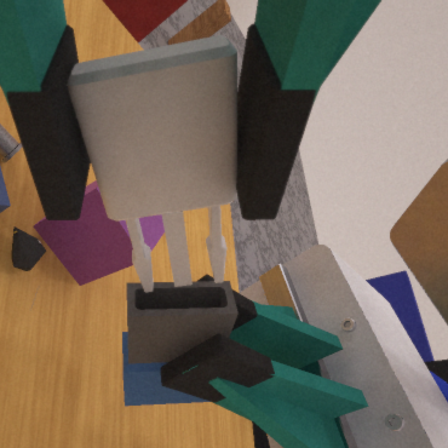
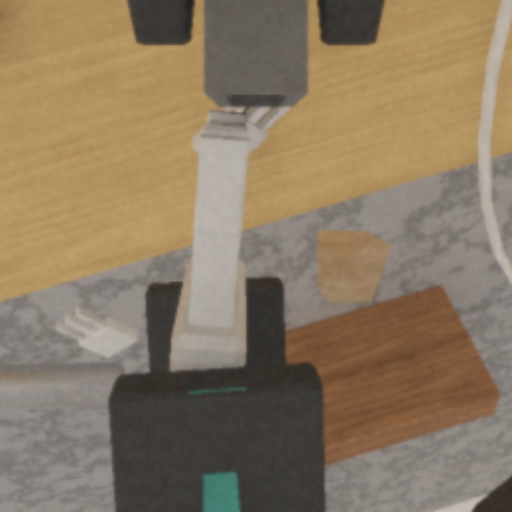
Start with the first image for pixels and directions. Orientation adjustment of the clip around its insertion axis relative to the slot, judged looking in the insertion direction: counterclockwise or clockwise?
counterclockwise
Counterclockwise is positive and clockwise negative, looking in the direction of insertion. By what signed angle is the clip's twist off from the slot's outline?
-2.0°
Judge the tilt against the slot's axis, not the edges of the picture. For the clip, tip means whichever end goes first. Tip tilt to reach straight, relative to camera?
2.3° away from the camera.
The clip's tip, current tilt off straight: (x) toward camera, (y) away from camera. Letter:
x
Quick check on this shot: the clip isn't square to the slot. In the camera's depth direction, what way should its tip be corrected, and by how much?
Away from the camera, 2.3°
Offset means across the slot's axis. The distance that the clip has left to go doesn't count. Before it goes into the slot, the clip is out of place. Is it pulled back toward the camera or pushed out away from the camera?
Pushed out
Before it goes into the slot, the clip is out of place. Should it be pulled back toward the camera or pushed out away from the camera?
Pulled back
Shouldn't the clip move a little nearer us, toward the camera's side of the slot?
Yes
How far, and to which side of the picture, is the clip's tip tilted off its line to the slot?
12.4° to the right
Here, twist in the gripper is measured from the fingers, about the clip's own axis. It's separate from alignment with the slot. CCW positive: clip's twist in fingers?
+2.0°
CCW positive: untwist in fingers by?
-2.0°
